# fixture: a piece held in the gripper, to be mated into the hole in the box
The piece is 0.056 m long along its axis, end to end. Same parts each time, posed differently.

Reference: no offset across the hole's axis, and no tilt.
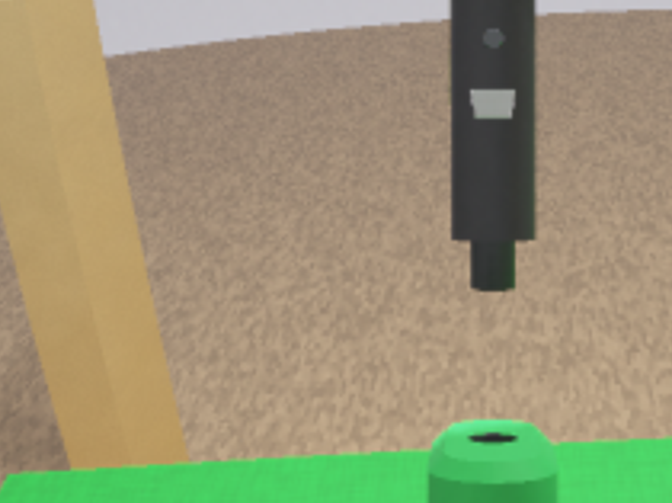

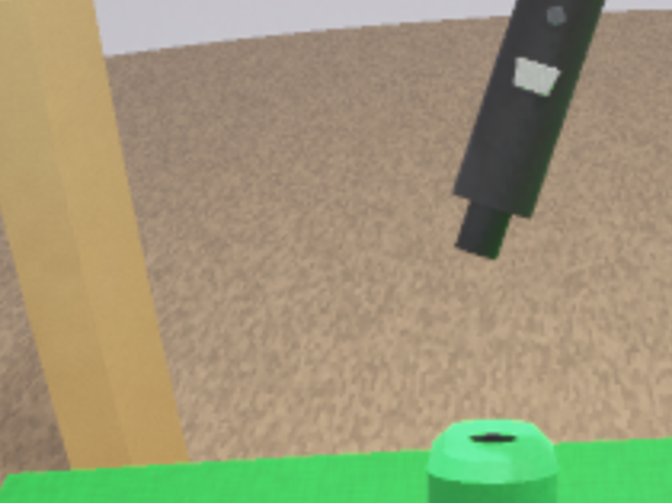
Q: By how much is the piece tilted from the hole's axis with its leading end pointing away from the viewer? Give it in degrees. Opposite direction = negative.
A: 1
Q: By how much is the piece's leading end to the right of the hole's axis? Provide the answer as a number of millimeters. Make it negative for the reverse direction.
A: -2
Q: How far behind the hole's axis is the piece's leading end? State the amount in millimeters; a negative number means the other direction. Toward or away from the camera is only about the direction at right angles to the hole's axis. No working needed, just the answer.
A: 1
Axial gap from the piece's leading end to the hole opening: 20 mm

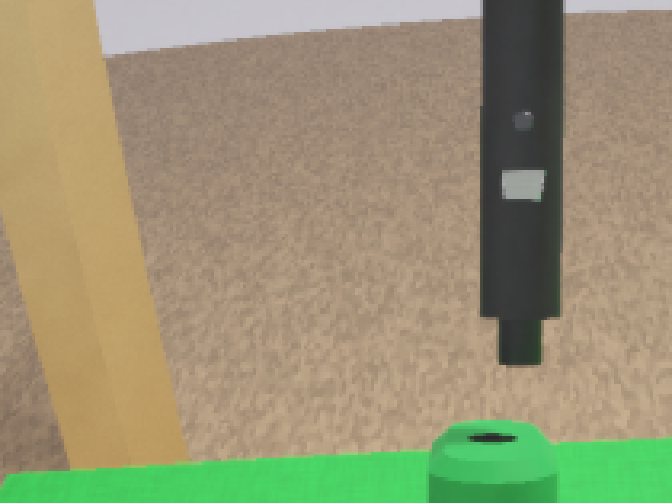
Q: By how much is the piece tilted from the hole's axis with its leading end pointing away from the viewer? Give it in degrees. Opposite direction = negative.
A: 0
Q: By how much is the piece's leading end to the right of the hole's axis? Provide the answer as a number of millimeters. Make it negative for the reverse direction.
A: 3
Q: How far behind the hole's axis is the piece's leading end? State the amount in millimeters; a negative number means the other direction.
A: 3
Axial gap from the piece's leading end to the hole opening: 8 mm

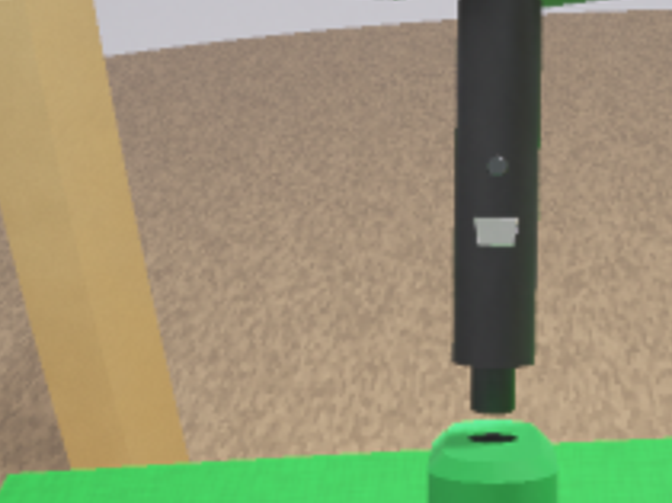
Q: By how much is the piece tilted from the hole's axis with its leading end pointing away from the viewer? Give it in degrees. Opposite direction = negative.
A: 0
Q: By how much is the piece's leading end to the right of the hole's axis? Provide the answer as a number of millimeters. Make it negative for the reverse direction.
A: 0
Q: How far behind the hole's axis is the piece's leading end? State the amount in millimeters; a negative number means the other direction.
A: 0
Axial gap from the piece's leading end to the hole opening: 3 mm

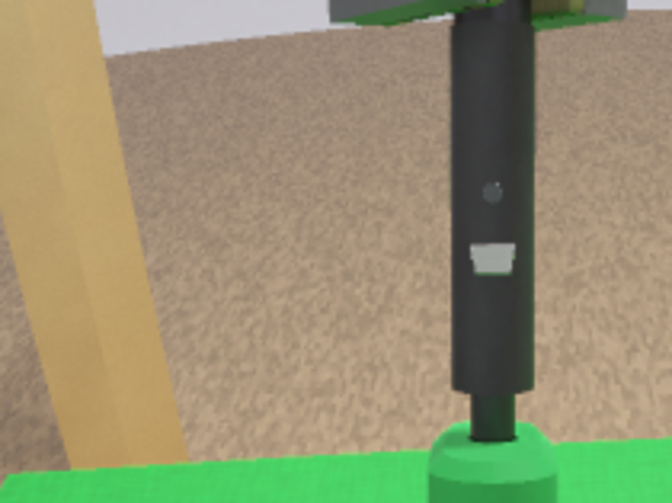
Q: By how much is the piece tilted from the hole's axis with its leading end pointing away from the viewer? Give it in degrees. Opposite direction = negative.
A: 0
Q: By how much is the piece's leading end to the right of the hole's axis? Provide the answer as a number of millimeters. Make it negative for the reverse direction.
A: 0
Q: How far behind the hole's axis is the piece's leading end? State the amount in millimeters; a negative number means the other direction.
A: 0
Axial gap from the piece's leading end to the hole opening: 0 mm

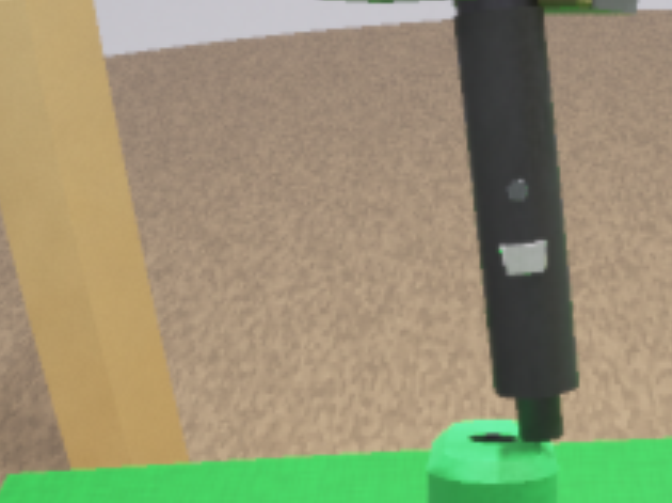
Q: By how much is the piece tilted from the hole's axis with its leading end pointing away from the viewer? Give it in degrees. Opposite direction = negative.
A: 4
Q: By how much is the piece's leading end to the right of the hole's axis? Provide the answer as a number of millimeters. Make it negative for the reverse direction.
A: 5
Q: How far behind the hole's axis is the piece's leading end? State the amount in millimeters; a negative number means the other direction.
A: -4
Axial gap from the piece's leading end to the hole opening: 1 mm
